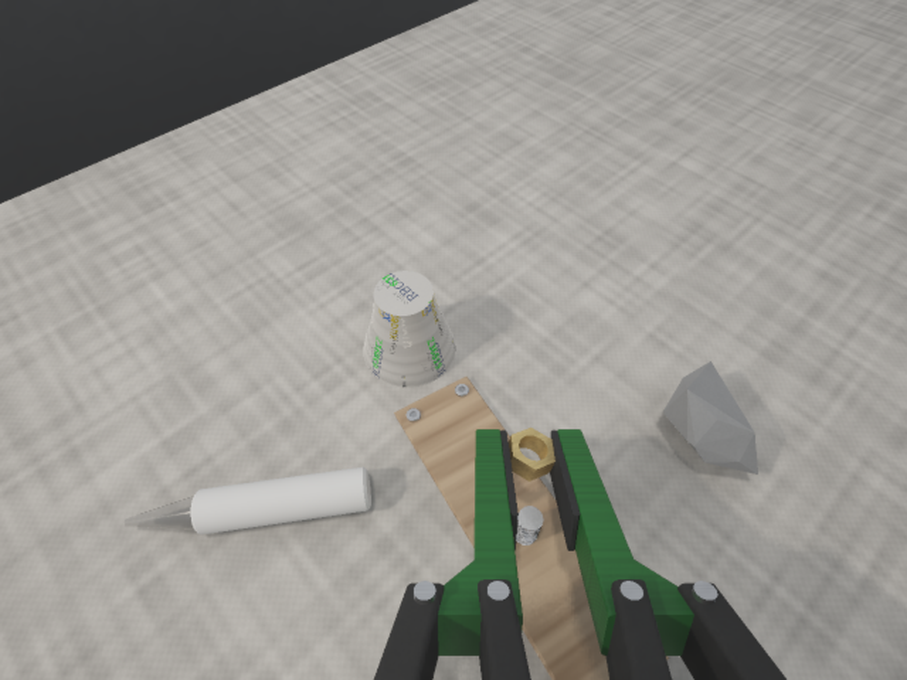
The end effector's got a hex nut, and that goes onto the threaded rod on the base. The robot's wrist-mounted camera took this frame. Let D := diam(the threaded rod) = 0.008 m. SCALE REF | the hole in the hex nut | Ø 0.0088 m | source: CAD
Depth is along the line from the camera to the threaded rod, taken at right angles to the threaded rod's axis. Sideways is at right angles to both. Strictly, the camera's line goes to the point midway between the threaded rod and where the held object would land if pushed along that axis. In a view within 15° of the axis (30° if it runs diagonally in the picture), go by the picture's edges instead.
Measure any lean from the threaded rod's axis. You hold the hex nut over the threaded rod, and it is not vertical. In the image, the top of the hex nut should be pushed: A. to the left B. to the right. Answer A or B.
A
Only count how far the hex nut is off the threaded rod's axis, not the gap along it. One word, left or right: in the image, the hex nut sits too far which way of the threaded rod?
left
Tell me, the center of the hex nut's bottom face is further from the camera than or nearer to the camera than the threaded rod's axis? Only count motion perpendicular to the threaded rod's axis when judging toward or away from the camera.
further
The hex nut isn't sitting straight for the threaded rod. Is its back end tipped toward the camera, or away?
Away
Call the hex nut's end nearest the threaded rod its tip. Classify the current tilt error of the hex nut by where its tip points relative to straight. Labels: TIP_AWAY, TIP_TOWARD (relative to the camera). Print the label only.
TIP_TOWARD
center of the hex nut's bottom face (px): [526, 460]
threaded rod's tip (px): [530, 518]
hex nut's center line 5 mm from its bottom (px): [531, 451]
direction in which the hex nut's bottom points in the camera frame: [-0.19, 0.70, 0.69]
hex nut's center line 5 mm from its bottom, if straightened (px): [528, 453]
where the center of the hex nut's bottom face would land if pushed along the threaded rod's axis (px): [522, 477]
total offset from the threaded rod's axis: 13.1 mm
